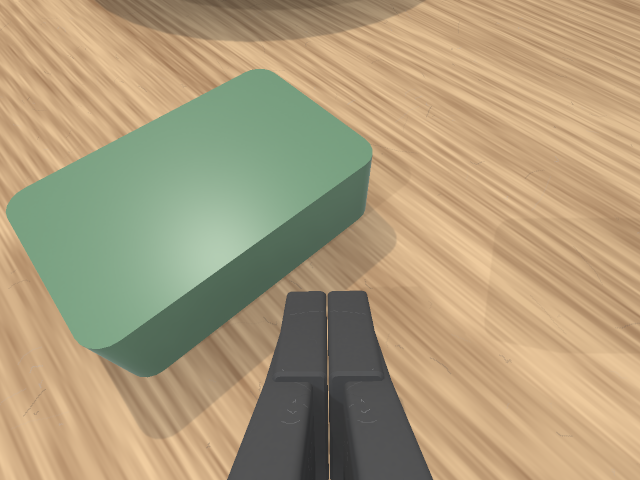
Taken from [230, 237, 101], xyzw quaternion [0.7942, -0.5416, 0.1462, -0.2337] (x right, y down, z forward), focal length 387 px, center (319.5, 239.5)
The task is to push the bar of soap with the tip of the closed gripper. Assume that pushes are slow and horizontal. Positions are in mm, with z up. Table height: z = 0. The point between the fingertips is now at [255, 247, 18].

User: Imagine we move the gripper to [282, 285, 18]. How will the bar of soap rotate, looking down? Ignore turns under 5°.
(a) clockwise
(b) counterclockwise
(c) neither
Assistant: b

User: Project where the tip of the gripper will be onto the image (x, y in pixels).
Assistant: [234, 194]

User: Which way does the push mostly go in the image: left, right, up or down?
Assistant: up

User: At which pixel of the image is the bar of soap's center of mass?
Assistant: [209, 204]

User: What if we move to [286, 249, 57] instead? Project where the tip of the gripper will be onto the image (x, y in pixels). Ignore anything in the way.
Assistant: [383, 98]

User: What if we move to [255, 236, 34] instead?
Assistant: [384, 332]

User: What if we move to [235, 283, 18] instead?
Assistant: [134, 361]

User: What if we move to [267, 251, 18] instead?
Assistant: [329, 282]

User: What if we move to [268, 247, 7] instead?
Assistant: [346, 305]

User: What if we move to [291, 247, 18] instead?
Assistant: [377, 210]
